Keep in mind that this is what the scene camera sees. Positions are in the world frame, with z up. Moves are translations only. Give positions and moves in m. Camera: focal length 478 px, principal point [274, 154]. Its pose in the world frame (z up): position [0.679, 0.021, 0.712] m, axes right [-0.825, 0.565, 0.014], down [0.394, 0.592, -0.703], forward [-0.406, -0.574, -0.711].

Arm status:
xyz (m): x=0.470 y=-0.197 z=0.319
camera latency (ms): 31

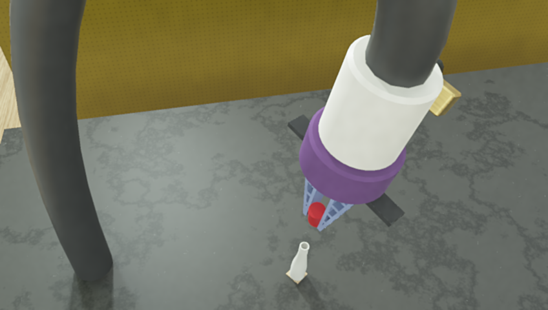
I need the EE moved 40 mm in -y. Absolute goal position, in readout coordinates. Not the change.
x=0.470 y=-0.237 z=0.319
